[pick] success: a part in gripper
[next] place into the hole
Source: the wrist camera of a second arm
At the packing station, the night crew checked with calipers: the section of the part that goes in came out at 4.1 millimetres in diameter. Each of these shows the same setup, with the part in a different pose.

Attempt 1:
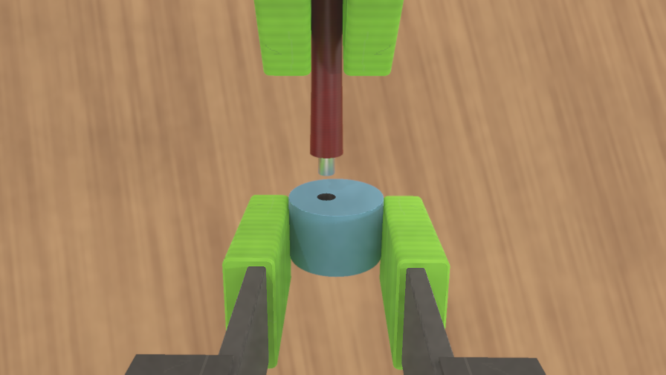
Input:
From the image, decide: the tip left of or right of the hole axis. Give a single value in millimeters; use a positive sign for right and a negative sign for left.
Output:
0
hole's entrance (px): (326, 196)
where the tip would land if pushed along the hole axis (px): (326, 196)
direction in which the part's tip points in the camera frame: [-0.01, 0.93, 0.38]

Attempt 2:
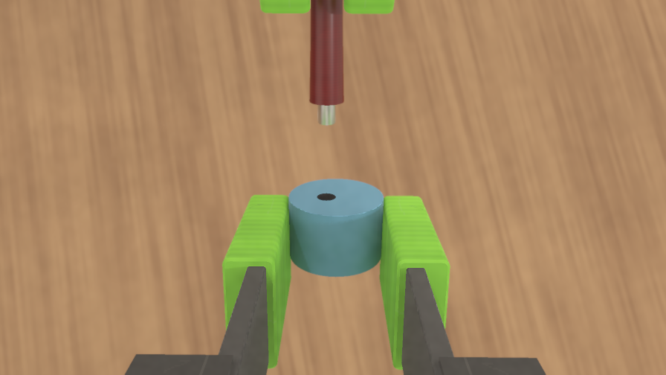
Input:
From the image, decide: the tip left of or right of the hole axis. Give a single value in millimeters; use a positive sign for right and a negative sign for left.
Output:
0
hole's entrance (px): (326, 196)
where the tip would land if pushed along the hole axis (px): (326, 196)
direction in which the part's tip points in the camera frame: [0.00, 0.93, 0.38]

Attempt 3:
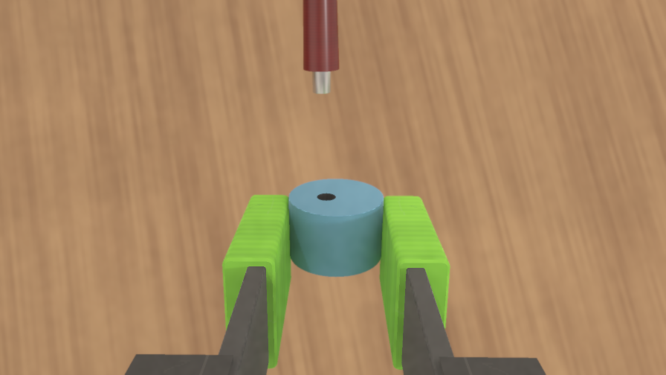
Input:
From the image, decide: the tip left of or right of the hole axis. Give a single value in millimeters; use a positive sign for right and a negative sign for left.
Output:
-1
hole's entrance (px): (326, 196)
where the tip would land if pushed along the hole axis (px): (321, 202)
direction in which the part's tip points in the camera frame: [0.01, 0.93, 0.36]

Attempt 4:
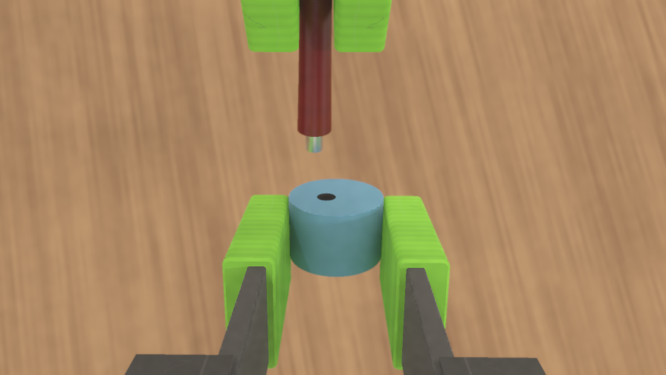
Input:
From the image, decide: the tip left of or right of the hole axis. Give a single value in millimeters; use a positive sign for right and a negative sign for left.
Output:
-3
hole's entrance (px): (326, 196)
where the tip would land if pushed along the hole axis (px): (314, 196)
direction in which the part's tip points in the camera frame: [-0.03, 0.85, 0.52]

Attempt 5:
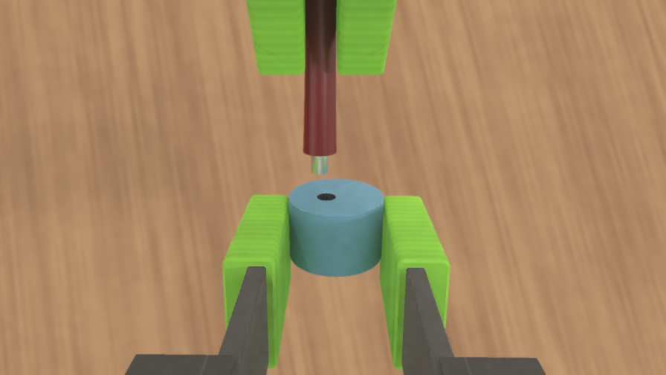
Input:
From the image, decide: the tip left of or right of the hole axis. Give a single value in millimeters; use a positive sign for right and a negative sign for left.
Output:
-2
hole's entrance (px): (326, 196)
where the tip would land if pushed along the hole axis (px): (319, 197)
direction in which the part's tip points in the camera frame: [-0.01, 0.94, 0.35]

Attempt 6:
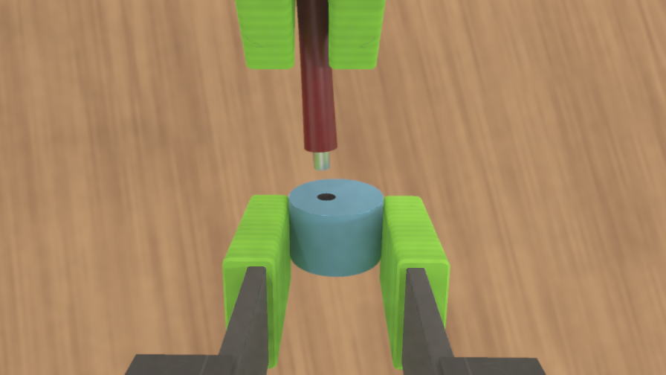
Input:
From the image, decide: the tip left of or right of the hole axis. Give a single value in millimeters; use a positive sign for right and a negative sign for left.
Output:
-1
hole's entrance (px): (326, 196)
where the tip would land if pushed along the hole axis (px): (322, 197)
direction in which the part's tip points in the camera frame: [0.05, 0.92, 0.38]

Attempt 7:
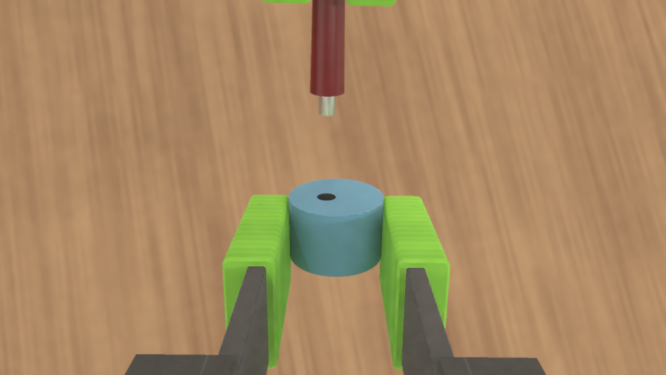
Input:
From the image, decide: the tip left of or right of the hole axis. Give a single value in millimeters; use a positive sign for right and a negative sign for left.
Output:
0
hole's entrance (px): (326, 196)
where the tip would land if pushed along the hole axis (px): (326, 196)
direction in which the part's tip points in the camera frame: [-0.02, 0.91, 0.42]

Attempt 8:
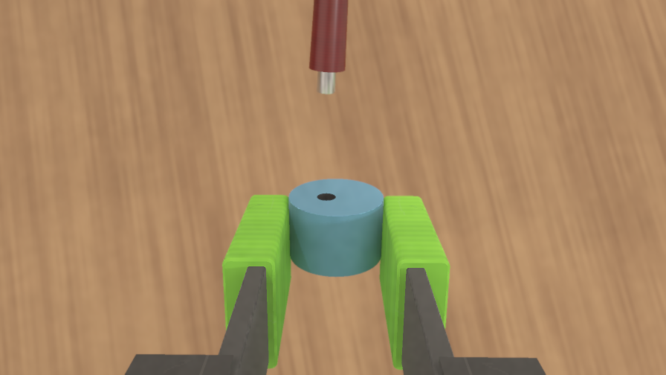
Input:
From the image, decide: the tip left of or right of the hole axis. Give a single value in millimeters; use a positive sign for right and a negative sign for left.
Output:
0
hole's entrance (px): (326, 196)
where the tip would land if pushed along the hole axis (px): (325, 202)
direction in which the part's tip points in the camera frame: [-0.06, 0.93, 0.37]
